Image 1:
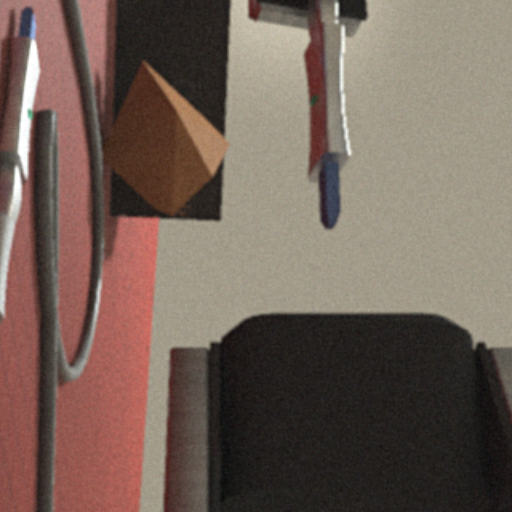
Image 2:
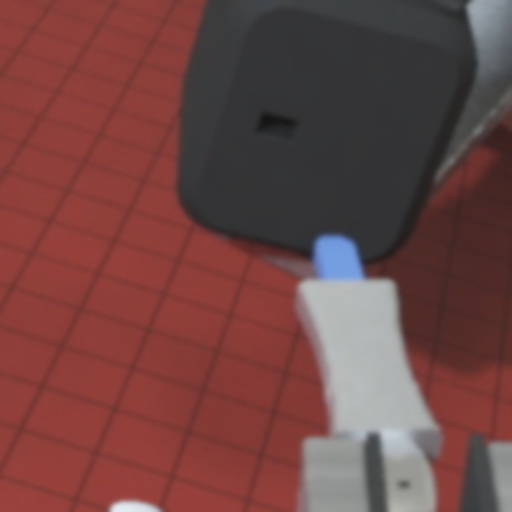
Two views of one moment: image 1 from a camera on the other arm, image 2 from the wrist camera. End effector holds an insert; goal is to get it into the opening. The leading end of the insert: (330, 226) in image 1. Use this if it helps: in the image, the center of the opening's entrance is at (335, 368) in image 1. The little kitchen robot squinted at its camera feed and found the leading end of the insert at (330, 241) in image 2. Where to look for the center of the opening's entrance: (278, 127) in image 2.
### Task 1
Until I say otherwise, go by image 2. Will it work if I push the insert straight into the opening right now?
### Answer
No. Tilt the insert's back end 6° left and 2° towards the camera, pivoting on its tip. Turn it 11° clockwise, as seen from its back end. Move the insert 5 mm left and 2 mm towards the camera. Then push it straight in.
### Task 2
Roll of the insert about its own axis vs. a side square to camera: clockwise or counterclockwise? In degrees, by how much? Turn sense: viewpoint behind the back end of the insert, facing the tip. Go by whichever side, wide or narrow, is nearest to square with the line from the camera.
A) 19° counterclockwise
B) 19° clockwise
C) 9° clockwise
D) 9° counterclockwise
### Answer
B
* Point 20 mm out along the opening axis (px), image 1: (328, 242)
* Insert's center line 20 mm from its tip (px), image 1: (325, 102)
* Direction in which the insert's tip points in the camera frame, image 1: [0.00, 0.95, -0.32]
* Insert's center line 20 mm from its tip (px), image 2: (365, 370)
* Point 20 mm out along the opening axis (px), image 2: (282, 230)
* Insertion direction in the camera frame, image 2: [0.01, -0.62, 0.78]
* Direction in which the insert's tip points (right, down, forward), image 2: [-0.10, -0.64, 0.76]
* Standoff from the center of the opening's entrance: 20 mm
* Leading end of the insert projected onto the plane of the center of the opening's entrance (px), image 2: (323, 140)
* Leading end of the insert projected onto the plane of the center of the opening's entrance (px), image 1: (337, 352)
